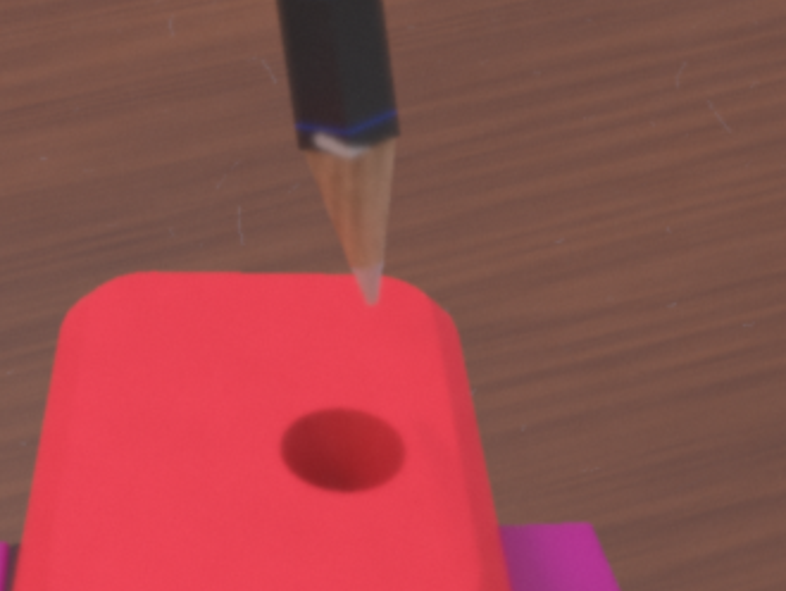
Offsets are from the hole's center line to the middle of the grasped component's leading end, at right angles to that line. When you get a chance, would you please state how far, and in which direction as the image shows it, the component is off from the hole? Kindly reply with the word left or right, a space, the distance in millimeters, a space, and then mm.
right 1.5 mm
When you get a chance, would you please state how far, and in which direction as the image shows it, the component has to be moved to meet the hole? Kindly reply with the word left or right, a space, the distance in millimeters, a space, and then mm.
left 1.5 mm
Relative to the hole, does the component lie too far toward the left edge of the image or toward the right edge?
It lies too far toward the right edge.
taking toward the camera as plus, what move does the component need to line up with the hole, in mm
+10.5 mm
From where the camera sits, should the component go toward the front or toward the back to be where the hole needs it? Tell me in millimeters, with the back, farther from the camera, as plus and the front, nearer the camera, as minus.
-10.5 mm
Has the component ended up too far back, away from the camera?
Yes
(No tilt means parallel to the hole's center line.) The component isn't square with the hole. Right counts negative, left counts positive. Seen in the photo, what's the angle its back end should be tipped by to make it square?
-10°
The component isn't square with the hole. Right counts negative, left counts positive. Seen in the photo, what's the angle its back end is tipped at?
10°
